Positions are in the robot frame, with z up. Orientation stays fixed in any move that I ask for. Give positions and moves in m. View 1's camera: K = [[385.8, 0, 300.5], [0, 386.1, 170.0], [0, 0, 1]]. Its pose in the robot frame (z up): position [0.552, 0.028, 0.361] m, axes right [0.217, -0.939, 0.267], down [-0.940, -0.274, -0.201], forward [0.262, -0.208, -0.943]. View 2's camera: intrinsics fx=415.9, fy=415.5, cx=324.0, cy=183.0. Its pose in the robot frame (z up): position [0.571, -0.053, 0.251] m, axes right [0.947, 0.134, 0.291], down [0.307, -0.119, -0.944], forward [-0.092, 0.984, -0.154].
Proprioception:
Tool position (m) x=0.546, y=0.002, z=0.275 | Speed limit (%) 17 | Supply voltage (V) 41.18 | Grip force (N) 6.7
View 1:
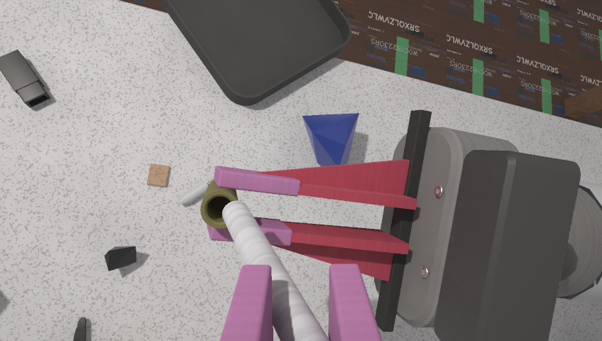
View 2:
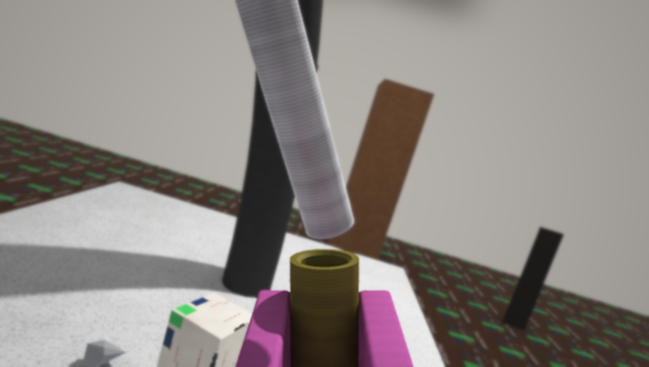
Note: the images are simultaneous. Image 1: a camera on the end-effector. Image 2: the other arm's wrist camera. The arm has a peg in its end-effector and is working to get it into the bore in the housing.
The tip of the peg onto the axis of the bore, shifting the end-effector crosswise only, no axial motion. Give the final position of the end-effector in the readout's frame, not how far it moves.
x=0.544, y=0.007, z=0.275
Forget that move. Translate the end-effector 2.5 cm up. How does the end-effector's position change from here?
x=0.000, y=0.000, z=0.025
